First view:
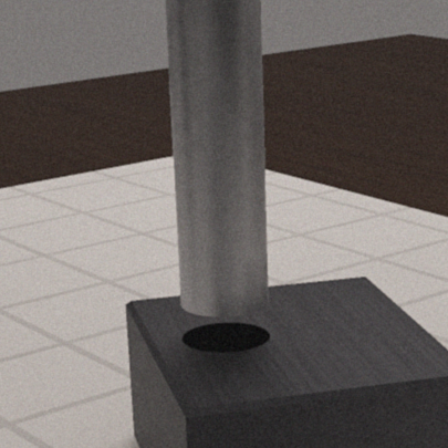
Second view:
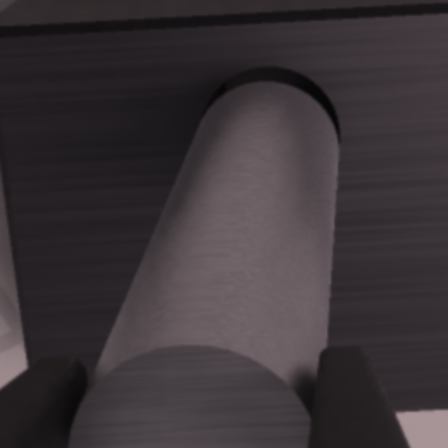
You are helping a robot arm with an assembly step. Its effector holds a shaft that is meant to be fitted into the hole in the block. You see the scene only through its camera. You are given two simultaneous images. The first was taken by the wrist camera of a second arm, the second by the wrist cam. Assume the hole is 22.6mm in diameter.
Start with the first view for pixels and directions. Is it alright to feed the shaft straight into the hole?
Yes. It's lined up and straight, so guide it straight in.
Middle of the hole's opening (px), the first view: [226, 337]
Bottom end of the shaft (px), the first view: [224, 302]
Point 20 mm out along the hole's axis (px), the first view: [223, 261]
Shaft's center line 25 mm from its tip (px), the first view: [221, 206]
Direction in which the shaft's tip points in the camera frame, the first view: [0.02, 0.93, 0.37]
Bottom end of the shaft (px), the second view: [267, 151]
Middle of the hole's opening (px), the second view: [270, 134]
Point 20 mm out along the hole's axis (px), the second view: [261, 171]
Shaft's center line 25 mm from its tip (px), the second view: [254, 203]
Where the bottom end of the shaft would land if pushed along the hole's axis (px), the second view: [270, 134]
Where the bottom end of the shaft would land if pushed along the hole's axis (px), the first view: [226, 336]
